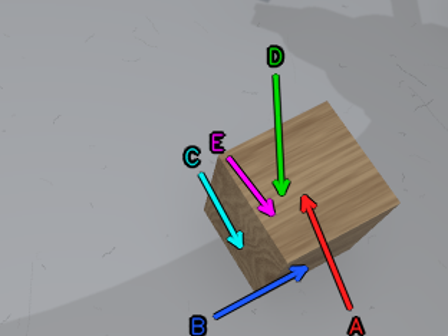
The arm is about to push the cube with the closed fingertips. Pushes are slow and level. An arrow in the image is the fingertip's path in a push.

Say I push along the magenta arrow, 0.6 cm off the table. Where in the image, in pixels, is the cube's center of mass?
[290, 206]

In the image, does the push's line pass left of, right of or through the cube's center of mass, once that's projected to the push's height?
Through it

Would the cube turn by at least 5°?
No.
